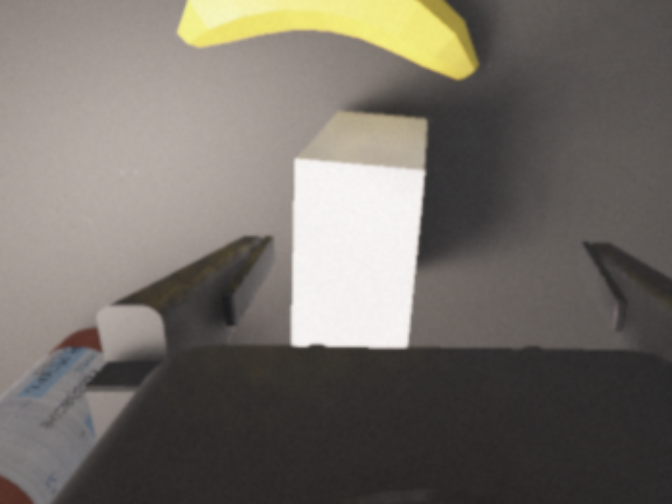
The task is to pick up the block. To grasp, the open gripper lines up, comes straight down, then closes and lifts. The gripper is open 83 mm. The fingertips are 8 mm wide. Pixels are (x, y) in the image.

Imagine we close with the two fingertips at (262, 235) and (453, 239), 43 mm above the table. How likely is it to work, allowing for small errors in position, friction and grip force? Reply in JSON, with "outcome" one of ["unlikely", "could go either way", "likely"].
{"outcome": "likely"}
